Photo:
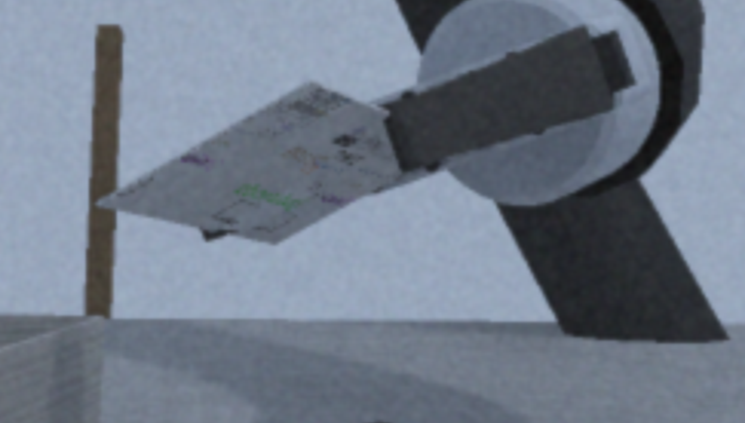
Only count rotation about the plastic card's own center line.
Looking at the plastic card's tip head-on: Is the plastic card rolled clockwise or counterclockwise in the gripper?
counterclockwise

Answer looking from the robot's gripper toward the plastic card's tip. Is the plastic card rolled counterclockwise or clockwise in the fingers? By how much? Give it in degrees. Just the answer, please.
clockwise, 12 degrees

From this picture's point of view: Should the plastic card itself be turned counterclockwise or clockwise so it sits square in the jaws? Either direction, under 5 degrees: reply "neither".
clockwise

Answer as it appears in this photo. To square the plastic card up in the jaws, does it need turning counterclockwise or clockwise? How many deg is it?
clockwise, 12 degrees
